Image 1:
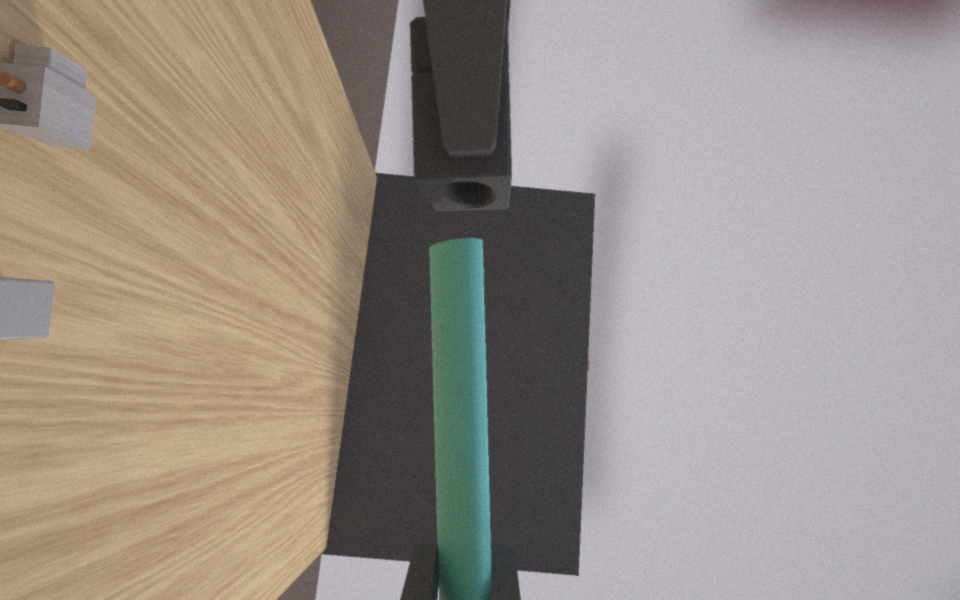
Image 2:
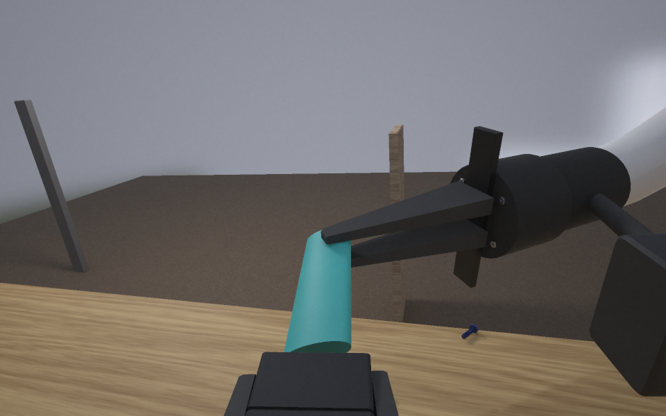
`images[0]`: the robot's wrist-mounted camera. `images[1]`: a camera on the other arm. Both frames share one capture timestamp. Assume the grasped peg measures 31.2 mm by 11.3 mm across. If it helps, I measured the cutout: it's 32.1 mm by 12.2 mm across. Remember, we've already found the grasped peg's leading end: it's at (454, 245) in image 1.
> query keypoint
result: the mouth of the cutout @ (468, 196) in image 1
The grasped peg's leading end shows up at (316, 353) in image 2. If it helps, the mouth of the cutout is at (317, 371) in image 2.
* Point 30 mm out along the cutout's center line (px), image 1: (471, 317)
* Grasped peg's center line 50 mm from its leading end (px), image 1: (459, 443)
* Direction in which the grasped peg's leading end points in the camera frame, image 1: [-0.03, -1.00, -0.01]
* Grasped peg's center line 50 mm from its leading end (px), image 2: (324, 279)
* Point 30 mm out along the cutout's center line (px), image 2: (322, 315)
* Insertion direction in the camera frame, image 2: [-0.04, 0.44, -0.90]
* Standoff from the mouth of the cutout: 12 mm
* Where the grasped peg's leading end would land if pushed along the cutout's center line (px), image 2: (313, 377)
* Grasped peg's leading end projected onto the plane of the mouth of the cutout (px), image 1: (453, 198)

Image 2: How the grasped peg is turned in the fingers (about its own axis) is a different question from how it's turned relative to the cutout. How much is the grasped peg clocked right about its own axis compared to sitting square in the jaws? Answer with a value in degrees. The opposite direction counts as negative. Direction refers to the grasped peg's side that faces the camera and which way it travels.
-19

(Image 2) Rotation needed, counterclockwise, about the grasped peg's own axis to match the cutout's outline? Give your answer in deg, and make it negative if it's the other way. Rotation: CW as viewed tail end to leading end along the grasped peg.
19

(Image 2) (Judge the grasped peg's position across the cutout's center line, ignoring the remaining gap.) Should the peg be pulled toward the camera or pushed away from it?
pulled

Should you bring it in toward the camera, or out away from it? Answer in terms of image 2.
In toward the camera

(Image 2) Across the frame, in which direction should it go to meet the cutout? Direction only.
right

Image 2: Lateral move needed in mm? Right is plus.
1 mm

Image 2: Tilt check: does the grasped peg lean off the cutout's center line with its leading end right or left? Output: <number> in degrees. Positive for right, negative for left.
0

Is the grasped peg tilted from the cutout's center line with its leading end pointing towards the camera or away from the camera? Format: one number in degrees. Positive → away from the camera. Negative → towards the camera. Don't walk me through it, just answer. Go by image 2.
0

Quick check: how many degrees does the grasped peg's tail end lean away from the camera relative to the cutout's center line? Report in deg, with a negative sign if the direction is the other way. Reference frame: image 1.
0
